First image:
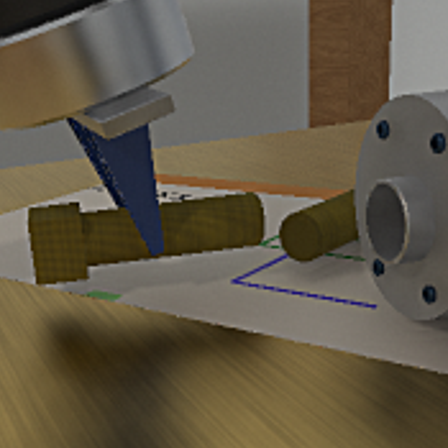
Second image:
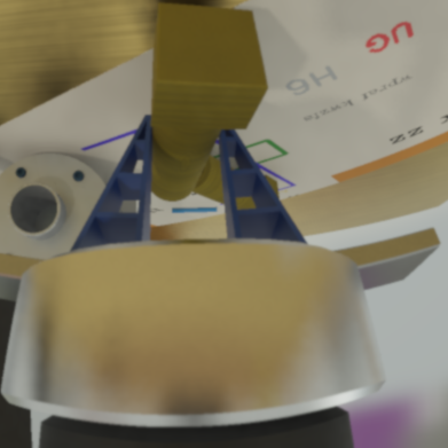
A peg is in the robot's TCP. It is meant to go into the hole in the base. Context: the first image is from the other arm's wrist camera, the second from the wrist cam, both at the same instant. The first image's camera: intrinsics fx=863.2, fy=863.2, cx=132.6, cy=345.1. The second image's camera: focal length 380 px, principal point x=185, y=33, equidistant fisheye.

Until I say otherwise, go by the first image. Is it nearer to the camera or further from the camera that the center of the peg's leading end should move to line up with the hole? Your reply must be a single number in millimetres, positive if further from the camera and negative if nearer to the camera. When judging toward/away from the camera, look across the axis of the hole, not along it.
-69

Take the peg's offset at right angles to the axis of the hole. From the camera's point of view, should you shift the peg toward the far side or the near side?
The near side
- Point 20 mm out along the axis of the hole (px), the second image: x=17, y=196
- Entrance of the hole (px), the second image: x=33, y=208
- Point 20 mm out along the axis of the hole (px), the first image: x=328, y=230
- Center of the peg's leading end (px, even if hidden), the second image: x=170, y=179
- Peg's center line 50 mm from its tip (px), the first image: x=136, y=233
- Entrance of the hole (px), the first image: x=385, y=222
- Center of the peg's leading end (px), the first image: x=259, y=218
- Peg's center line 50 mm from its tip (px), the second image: x=186, y=125
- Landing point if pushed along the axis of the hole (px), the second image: x=172, y=191

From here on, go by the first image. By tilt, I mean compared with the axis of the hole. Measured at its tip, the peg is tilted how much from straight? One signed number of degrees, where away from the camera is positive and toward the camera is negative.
-9°
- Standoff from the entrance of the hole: 17 mm
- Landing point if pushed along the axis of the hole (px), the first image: x=298, y=213

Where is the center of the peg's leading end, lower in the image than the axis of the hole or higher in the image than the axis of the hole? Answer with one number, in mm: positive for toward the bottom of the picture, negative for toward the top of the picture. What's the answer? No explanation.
-8

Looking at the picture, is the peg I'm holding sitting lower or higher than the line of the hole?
higher

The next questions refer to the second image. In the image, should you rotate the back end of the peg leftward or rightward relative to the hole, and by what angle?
Leftward, 8°
